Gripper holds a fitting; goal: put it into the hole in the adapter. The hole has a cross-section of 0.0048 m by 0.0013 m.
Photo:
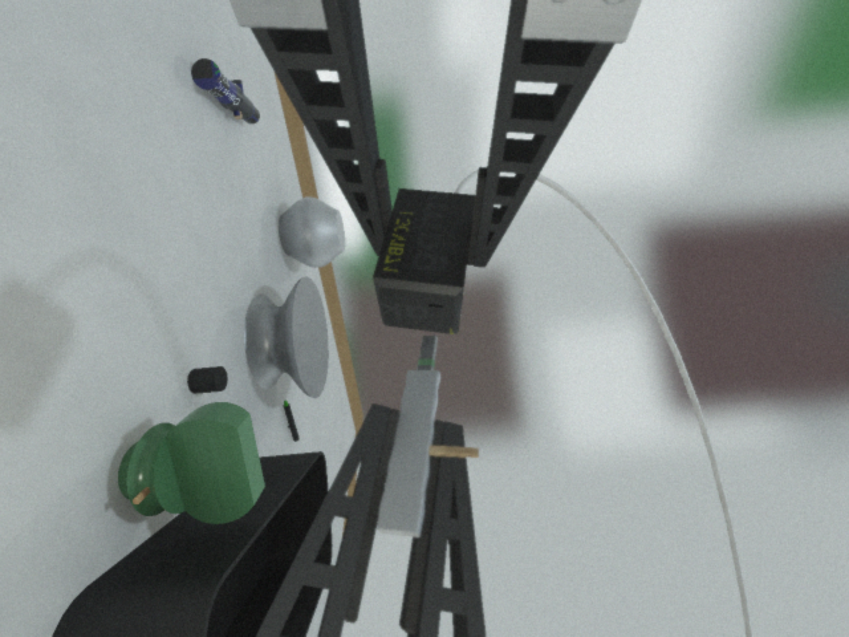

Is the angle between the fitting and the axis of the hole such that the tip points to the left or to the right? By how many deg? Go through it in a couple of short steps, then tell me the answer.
Tip at (430, 336)
30 mm back along its center line: (413, 441)
If it were straight, that would be at (410, 452)
The difference has a component of 1.1 px to the right
At about 4.64 px/mm, that's 1.1 / 4.64 = 0.2 mm
Its rear end leans asin(0.2 / 30) = 0° that way
Final answer: 0 deg
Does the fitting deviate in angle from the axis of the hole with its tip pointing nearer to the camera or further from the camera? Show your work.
If it were straight, the fitting would be seen about 61° from end-on
It's seen about 47° from end-on
Its rear end leans 61 - 47 = 14° nearer to the camera, so its tip points further from the camera
Final answer: Further
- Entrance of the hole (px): (435, 305)
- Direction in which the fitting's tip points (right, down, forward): [0.13, -0.69, 0.71]
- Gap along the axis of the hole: 11.0 mm
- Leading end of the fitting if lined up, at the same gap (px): (430, 339)
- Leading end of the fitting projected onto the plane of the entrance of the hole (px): (435, 302)
